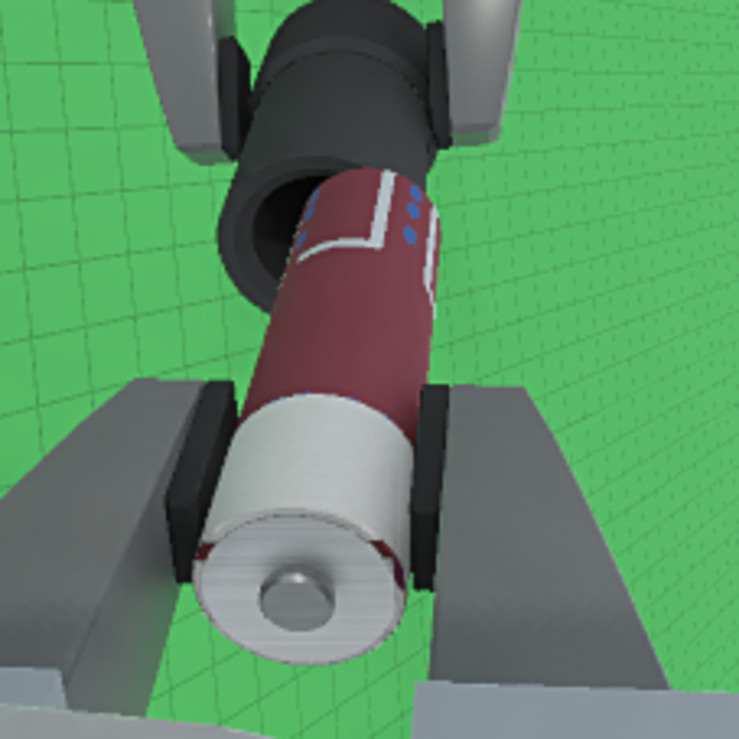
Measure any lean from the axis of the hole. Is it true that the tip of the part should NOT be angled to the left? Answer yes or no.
no
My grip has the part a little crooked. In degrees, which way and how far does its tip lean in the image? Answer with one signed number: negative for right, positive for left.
-1.9°
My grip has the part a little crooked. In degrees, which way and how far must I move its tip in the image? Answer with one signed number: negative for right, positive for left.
1.9°
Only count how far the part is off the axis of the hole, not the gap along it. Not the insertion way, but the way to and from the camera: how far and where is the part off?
4.3 mm too close to the camera
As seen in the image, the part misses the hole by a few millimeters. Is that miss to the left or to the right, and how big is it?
To the right, 5.0 mm
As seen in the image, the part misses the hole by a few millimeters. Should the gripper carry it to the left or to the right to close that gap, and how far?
To the left, 5.0 mm
